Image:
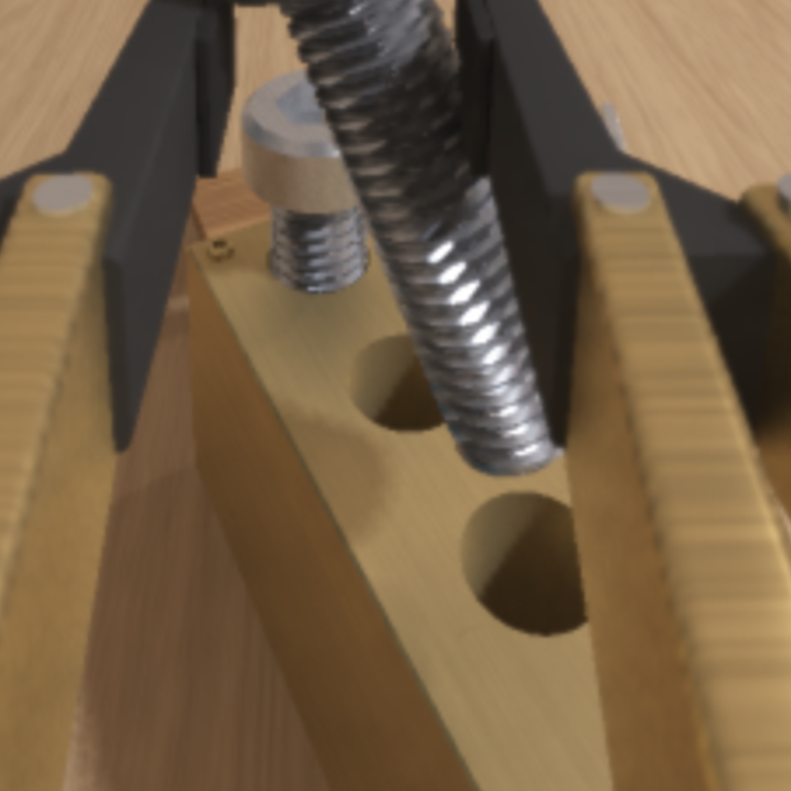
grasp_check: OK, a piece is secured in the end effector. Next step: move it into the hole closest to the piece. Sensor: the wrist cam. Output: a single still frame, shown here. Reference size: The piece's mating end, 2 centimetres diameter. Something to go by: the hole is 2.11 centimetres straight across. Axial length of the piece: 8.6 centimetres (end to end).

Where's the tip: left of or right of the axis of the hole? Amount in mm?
Left, 3.0 mm
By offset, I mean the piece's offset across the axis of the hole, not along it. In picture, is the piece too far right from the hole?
No
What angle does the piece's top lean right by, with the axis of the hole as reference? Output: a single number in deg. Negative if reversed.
-21.4
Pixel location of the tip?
x=520, y=419
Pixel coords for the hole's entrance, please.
x=533, y=558
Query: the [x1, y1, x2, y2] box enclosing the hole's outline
[460, 491, 607, 635]
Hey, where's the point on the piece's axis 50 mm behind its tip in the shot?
x=397, y=102
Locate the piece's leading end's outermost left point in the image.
x=459, y=427
